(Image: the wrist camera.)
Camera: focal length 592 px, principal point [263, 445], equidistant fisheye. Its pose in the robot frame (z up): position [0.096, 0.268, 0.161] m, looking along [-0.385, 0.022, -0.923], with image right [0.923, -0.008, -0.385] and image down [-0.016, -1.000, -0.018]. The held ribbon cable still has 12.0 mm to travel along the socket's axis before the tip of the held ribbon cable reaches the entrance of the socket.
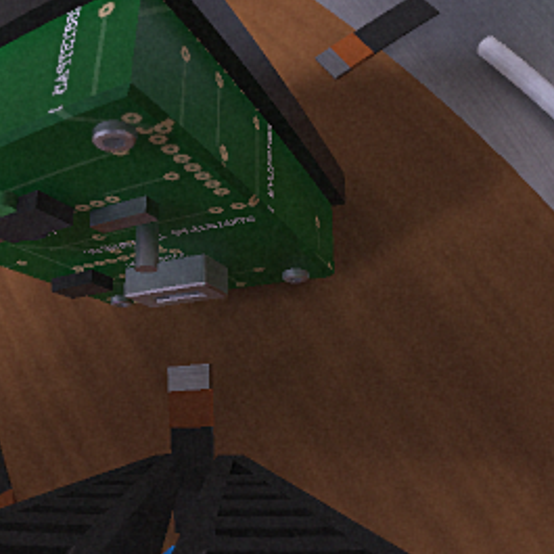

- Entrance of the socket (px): [176, 296]
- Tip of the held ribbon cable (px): [189, 365]
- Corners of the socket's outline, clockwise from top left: [149, 298], [196, 291], [203, 295], [157, 302]
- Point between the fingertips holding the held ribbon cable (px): [200, 465]
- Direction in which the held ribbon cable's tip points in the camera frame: [-0.03, -1.00, -0.04]
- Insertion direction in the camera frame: [-0.01, -1.00, 0.02]
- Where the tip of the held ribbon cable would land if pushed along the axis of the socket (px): [190, 294]
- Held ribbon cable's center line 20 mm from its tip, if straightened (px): [189, 489]
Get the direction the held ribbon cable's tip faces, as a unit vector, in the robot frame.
[0.00, 1.00, 0.06]
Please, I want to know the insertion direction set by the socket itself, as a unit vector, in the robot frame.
[0.00, 1.00, 0.00]
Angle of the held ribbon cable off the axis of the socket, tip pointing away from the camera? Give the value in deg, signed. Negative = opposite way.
-3
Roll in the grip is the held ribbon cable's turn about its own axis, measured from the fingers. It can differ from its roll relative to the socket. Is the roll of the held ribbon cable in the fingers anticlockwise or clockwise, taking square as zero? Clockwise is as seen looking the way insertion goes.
Anticlockwise
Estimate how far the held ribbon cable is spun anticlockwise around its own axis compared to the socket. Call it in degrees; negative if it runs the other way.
2
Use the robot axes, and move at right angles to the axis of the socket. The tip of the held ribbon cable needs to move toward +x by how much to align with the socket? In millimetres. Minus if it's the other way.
-2.9
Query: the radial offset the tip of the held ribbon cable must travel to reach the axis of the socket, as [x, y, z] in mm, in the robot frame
[-2.9, 0.0, -0.1]
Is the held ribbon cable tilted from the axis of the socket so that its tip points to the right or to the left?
Left
